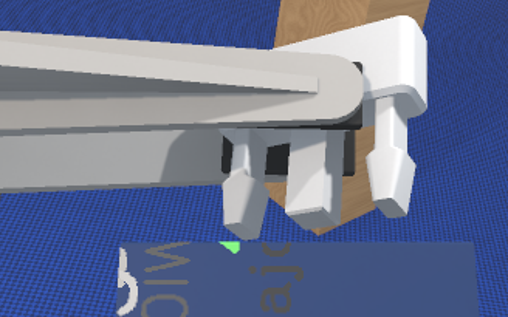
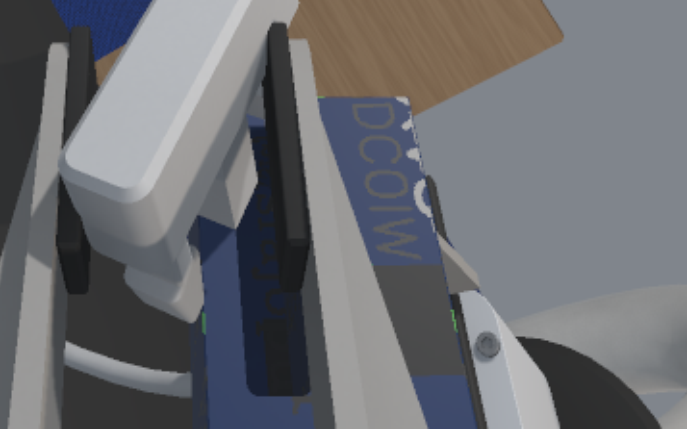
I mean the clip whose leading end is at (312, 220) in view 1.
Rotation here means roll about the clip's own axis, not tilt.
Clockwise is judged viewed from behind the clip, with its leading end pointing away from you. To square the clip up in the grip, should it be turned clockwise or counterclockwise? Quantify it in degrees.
Counterclockwise, 27.1 degrees
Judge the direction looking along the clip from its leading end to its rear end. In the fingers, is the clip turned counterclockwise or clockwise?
Counterclockwise
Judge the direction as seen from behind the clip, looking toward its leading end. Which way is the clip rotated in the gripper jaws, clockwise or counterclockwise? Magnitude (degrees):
Clockwise, 27.1 degrees
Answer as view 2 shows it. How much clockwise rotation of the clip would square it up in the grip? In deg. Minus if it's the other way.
-27.1
